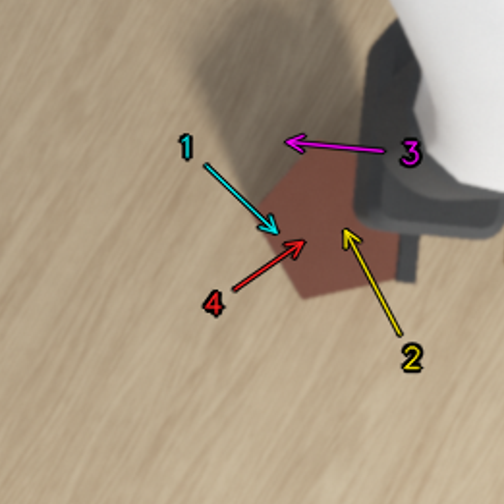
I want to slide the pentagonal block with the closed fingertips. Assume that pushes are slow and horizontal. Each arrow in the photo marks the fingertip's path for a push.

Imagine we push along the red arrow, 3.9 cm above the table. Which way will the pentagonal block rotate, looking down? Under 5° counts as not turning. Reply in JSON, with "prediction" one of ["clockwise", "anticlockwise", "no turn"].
{"prediction": "no turn"}
